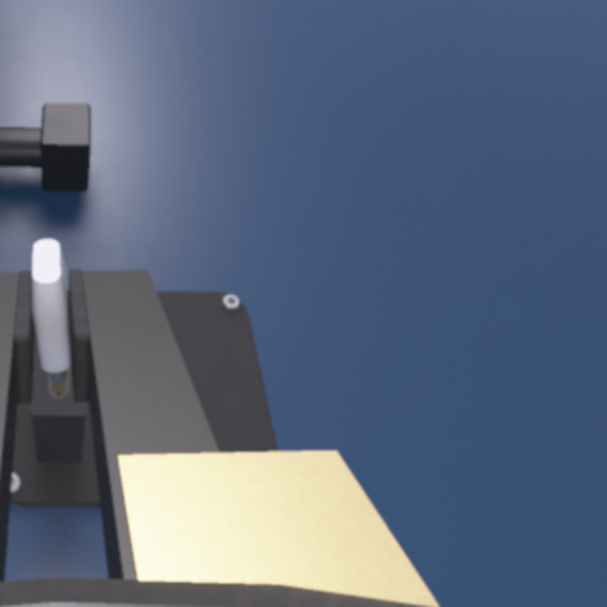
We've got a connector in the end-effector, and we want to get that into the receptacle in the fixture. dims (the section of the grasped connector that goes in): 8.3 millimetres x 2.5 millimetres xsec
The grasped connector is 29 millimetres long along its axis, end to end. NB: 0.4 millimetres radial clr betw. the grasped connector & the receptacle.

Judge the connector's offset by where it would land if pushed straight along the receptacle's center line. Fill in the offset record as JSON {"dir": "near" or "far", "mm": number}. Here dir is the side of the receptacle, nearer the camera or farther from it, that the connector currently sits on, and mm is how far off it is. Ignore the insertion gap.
{"dir": "near", "mm": 5.8}
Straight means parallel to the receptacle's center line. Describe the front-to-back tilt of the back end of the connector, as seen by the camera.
Leaning away from the camera
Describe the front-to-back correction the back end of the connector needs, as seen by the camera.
Leaning toward the camera
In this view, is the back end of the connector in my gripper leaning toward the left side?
Yes
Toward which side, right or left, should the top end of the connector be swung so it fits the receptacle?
right
